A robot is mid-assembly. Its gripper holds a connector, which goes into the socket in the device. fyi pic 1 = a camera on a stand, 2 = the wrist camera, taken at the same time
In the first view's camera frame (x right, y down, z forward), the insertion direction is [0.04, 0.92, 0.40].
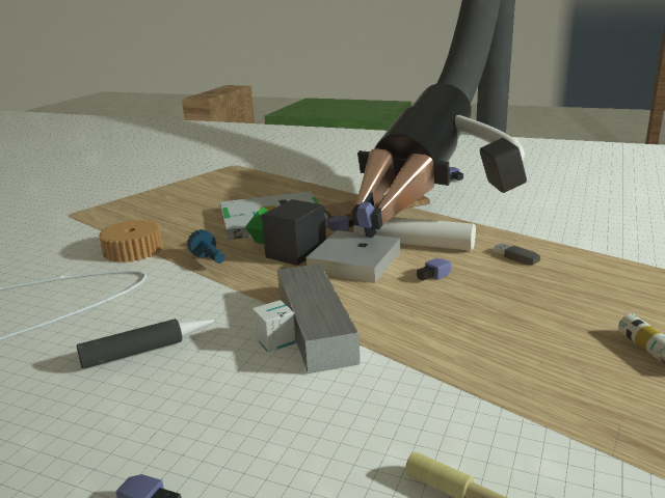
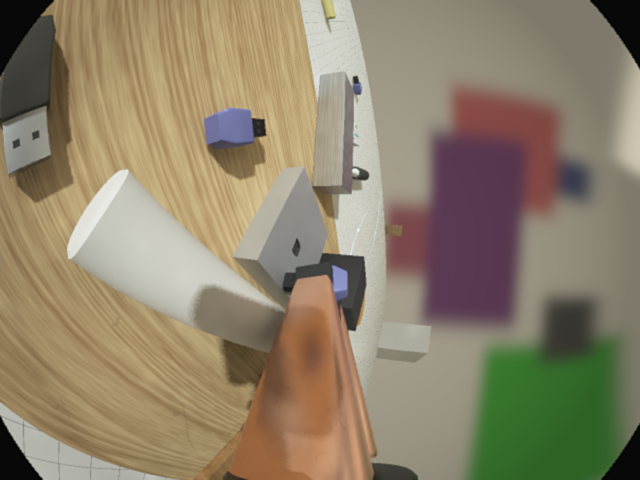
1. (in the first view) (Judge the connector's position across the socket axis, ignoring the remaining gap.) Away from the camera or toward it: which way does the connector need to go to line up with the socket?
toward
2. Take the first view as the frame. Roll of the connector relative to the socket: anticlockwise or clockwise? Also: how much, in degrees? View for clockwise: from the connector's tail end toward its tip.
4 degrees clockwise
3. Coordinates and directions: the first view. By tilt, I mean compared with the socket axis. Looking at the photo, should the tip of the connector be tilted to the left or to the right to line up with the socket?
To the left.
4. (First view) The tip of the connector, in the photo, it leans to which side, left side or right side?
right
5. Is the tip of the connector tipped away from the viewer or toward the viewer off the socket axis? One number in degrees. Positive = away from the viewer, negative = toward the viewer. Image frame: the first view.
+8
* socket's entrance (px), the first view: x=362, y=245
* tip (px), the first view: x=370, y=235
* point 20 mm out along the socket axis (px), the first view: x=361, y=223
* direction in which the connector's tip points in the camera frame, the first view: [0.23, 0.83, 0.51]
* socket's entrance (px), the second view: x=296, y=248
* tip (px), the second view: x=285, y=283
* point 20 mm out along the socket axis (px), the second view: x=332, y=251
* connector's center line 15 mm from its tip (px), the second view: x=315, y=284
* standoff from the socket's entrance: 1.0 mm
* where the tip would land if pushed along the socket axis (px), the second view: x=283, y=283
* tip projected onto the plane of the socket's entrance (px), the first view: x=371, y=236
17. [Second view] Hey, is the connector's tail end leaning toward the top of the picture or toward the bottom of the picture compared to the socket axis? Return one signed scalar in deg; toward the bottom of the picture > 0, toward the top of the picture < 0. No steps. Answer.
-6
